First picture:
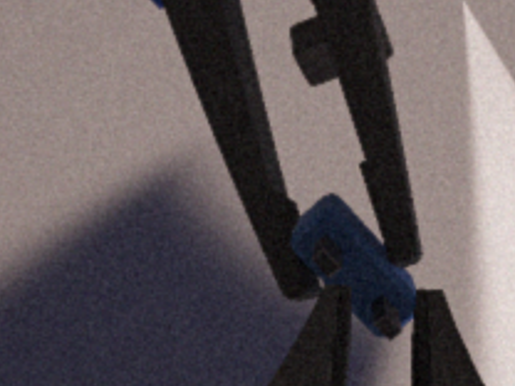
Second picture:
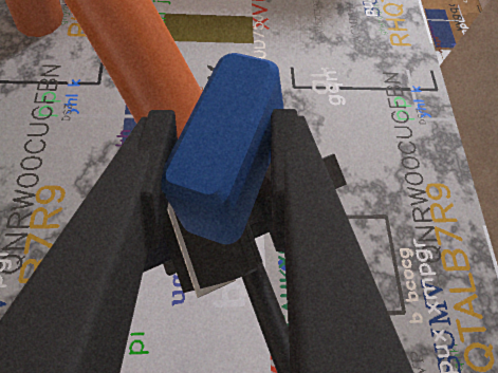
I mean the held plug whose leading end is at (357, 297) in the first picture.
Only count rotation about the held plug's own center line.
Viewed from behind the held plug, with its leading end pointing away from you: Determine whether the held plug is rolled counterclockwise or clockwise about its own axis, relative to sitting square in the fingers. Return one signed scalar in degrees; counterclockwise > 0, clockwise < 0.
-21
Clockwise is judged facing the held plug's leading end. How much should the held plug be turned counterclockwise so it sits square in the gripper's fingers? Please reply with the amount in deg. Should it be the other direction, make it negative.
-21
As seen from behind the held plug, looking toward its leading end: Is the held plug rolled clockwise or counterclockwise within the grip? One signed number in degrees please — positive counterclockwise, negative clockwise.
-21
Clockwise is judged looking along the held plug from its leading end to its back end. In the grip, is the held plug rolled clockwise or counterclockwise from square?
counterclockwise
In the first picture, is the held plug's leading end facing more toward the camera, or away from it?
toward
